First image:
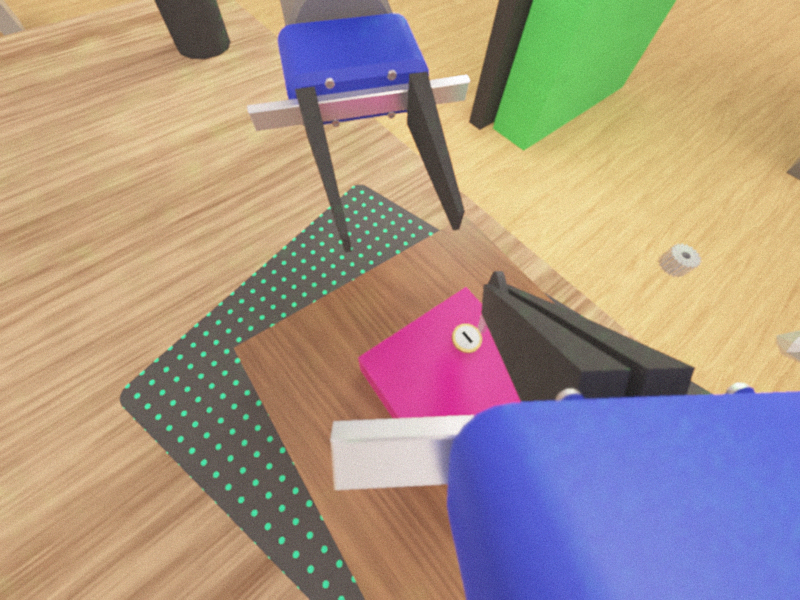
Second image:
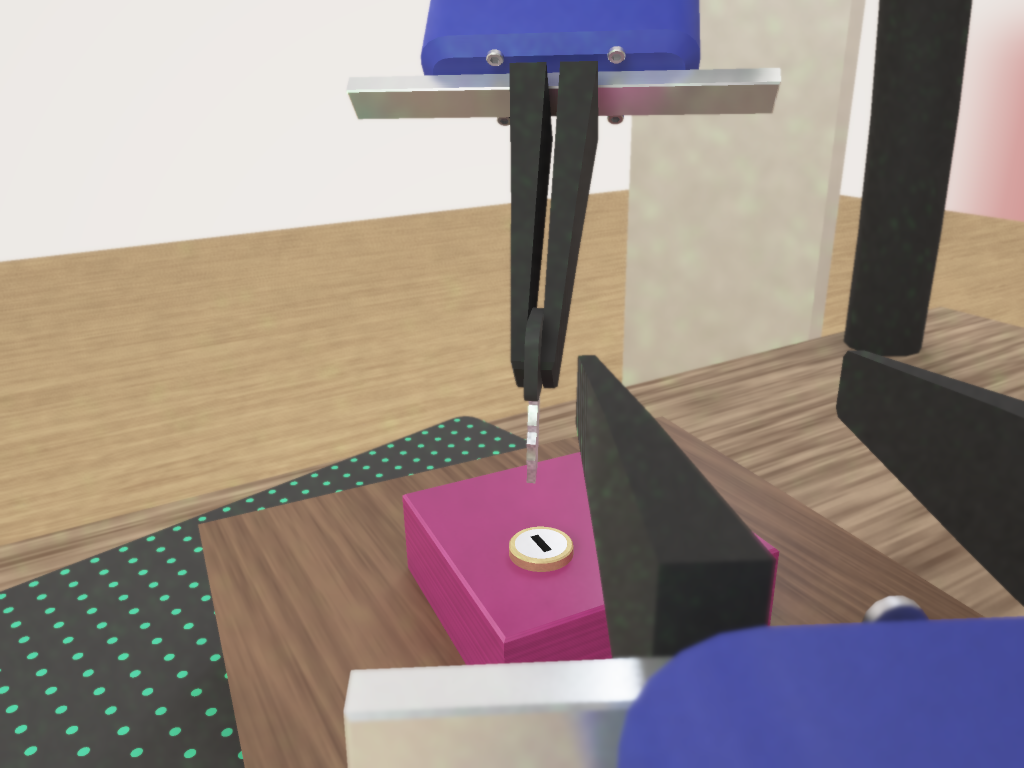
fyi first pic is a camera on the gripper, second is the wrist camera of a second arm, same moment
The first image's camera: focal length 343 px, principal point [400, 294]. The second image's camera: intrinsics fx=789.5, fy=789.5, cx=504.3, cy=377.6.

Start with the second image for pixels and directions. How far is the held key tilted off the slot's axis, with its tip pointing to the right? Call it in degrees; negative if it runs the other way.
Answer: -2
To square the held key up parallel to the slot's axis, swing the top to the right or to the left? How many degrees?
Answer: left, 2 degrees
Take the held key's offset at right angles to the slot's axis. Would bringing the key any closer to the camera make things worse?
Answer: No
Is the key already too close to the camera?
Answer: No
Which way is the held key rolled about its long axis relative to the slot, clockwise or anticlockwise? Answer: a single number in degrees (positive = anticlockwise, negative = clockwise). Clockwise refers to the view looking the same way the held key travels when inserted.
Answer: -33
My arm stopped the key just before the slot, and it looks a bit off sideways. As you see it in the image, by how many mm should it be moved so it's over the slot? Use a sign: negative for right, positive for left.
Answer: -2 mm
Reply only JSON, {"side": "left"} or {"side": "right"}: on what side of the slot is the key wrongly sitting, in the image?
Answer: {"side": "left"}
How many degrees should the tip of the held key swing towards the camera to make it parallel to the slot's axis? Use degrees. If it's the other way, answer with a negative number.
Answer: 0
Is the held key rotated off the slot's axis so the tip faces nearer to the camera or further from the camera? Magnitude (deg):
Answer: 0 degrees
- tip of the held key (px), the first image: [480, 328]
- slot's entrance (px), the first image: [467, 337]
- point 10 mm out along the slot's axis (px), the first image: [471, 330]
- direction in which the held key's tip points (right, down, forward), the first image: [-0.01, 0.46, 0.89]
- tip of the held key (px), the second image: [531, 480]
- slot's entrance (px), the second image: [540, 543]
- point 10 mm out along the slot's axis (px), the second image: [540, 511]
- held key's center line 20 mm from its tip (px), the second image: [533, 411]
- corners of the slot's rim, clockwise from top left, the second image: [529, 536], [538, 534], [552, 550], [544, 552]
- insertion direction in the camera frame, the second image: [0.02, 0.93, 0.37]
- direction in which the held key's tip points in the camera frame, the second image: [-0.02, 0.93, 0.37]
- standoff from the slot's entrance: 18 mm
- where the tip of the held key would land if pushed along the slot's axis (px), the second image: [532, 539]
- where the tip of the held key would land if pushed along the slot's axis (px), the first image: [472, 340]
